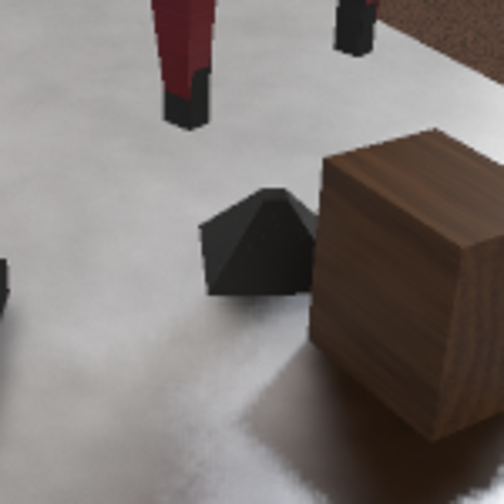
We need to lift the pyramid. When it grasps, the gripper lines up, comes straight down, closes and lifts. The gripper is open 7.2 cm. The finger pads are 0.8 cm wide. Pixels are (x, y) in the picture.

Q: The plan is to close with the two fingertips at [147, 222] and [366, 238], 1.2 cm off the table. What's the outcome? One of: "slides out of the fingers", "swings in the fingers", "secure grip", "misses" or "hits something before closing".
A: slides out of the fingers
